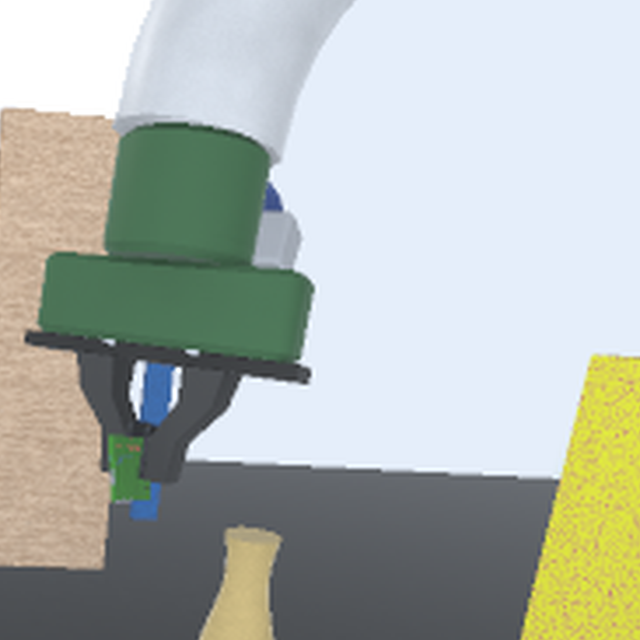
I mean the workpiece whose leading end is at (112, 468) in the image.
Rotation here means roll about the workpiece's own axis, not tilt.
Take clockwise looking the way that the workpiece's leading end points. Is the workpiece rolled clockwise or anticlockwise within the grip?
clockwise

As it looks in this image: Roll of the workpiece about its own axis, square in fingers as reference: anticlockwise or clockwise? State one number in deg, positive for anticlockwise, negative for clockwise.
14

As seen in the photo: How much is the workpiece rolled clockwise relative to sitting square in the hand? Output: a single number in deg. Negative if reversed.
-14
